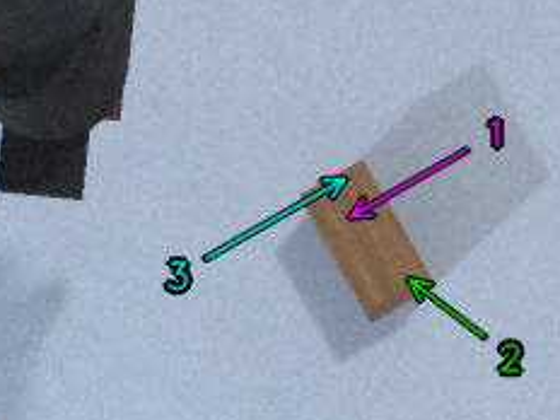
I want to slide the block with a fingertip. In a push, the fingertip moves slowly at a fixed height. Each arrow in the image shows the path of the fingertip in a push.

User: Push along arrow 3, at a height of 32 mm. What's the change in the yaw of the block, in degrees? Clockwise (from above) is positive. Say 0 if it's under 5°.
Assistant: 32
